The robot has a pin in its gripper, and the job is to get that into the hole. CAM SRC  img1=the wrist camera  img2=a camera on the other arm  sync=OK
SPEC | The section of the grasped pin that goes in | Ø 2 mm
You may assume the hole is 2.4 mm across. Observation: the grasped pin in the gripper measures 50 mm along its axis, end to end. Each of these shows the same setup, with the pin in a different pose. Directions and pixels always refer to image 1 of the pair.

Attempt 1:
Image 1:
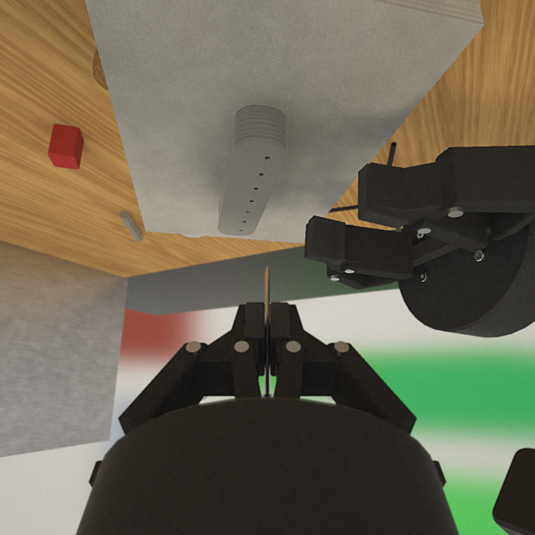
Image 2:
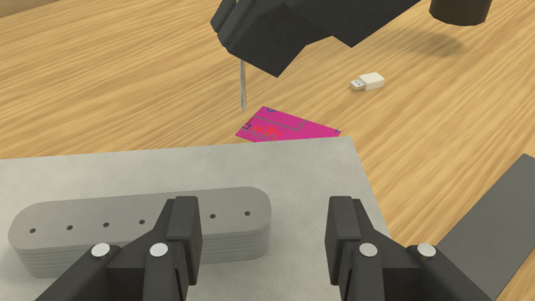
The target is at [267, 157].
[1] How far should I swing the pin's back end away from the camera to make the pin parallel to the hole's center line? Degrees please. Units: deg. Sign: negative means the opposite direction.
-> 0
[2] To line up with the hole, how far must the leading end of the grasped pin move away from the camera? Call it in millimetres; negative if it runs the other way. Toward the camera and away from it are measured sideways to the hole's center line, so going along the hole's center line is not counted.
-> 0.0
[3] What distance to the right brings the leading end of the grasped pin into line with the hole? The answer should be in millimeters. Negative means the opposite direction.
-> 0.0
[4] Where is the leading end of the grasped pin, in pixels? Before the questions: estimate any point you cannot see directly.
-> [267, 265]

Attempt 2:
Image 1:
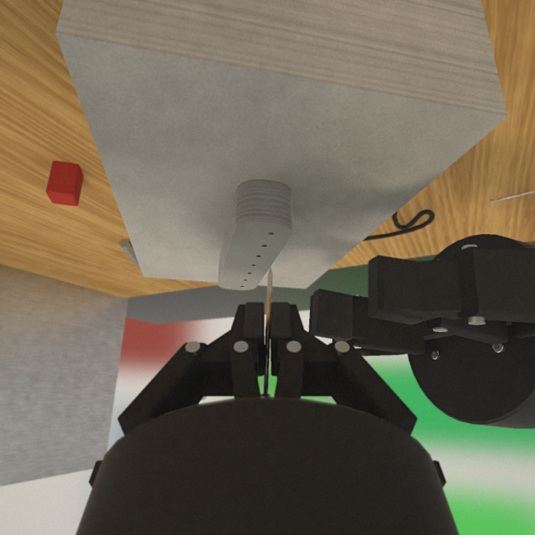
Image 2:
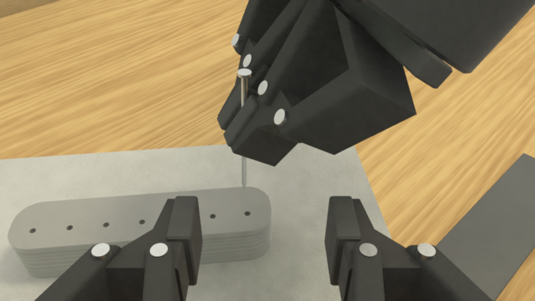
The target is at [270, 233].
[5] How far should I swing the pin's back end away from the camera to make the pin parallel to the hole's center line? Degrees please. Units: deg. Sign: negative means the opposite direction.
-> 2
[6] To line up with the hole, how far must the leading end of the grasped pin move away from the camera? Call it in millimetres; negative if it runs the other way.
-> -0.9
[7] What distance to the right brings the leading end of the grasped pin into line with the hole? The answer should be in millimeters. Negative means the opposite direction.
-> 0.0
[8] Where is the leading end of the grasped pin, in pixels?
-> [270, 267]

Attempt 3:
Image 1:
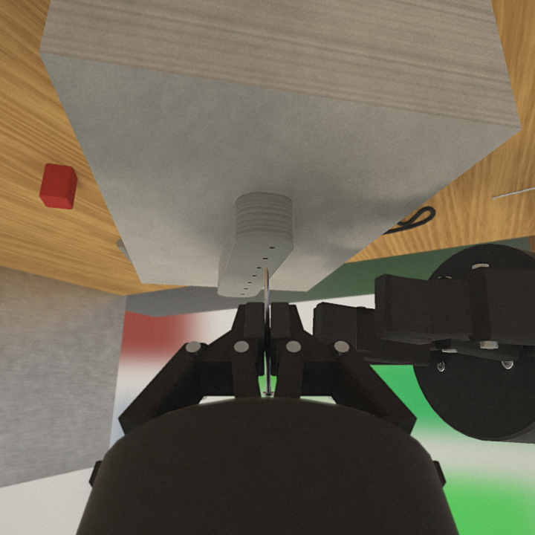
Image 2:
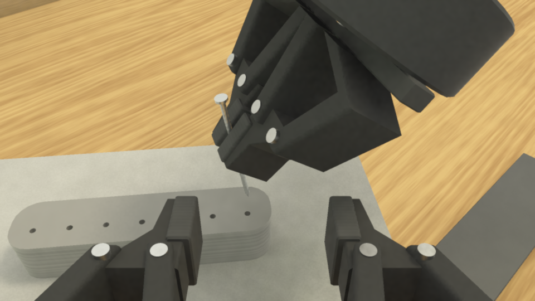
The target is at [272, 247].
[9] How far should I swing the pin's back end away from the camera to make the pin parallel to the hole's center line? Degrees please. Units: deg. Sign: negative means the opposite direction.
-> -10
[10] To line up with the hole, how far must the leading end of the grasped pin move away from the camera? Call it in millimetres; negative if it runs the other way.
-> 1.3
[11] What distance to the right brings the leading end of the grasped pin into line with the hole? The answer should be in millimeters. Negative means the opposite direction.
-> 2.4
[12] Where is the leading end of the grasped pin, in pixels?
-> [266, 263]

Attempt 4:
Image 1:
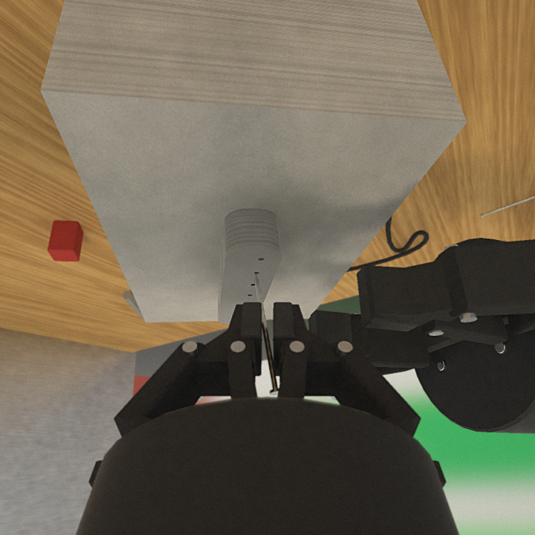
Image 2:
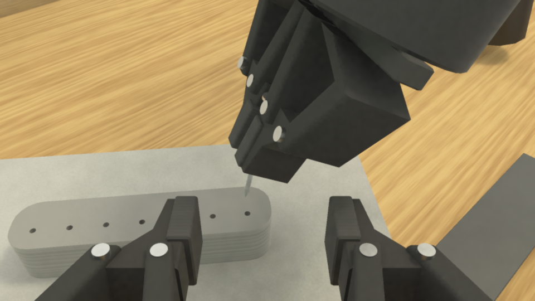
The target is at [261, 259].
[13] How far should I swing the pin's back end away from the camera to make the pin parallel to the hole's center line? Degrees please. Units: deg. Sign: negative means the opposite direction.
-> 10
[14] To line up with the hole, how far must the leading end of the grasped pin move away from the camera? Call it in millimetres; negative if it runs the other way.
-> 0.0
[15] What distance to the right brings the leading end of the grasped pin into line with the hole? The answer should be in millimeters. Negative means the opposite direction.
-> 2.8
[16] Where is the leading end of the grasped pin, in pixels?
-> [255, 274]

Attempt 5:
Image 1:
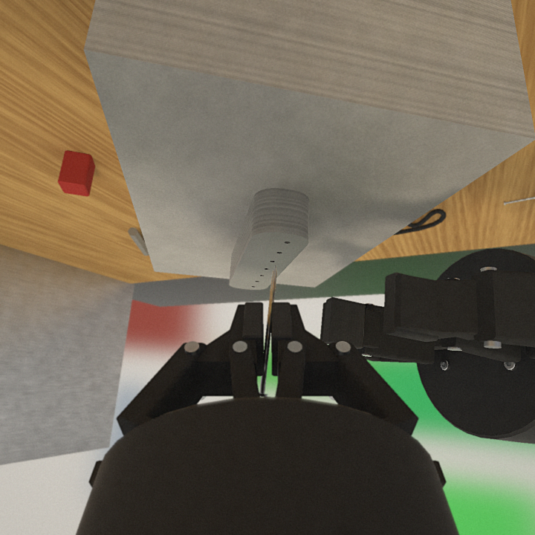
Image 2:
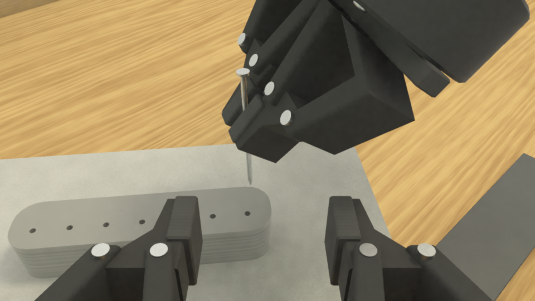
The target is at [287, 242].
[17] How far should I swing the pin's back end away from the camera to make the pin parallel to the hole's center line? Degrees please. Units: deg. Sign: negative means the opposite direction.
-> -1
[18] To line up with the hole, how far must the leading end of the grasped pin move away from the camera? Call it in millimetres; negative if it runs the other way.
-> 3.0
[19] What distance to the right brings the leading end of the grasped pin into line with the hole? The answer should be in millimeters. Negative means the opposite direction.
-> 4.4
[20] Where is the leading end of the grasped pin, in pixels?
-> [275, 265]
